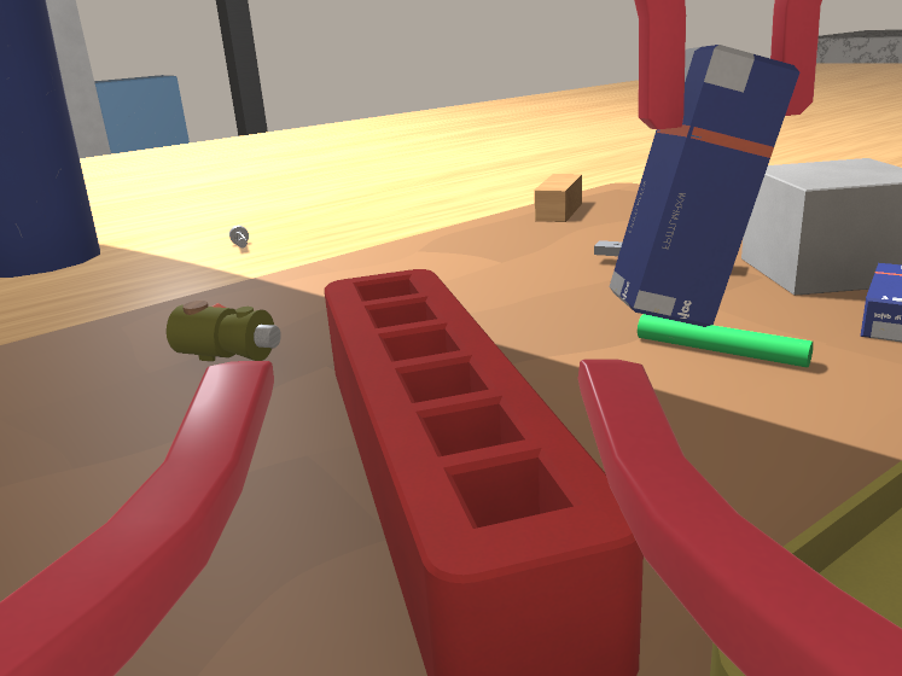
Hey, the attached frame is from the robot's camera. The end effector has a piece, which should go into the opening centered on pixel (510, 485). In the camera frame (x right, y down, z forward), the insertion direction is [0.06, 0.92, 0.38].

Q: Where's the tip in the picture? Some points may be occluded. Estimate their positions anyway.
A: (657, 309)
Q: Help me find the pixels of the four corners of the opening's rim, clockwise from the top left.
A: (450, 469), (538, 451), (574, 501), (477, 523)
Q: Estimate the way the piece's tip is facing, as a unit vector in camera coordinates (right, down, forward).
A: [-0.23, 0.93, 0.27]
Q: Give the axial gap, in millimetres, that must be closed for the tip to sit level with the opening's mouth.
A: 31.6 mm
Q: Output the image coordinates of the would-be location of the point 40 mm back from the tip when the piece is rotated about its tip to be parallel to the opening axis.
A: (666, 93)
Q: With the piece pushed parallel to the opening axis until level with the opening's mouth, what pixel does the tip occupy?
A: (651, 451)
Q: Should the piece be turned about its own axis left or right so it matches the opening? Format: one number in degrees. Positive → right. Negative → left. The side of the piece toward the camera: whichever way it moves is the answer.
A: +11
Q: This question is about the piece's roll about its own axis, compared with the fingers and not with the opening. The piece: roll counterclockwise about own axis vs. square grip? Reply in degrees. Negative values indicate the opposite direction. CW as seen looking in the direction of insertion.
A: -10
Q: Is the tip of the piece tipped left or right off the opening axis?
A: Left
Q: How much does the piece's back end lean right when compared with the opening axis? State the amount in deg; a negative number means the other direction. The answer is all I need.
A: +16
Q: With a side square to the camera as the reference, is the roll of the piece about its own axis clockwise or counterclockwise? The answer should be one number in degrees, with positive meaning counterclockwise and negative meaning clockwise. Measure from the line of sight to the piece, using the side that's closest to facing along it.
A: +23
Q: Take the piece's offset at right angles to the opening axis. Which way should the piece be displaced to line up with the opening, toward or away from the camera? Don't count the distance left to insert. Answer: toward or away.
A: toward
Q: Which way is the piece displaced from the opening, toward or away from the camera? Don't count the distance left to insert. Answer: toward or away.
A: away
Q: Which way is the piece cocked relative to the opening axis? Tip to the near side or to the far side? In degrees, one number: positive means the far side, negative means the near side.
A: -9
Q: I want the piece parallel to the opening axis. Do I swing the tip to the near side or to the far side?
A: Far side
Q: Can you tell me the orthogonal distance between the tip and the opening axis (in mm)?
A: 31.6 mm
